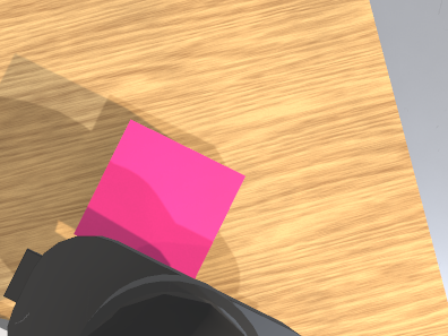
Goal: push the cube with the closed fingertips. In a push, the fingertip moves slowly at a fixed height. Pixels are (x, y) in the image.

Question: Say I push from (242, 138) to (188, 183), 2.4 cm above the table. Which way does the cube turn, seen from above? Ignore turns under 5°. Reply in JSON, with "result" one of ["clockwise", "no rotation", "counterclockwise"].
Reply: {"result": "no rotation"}
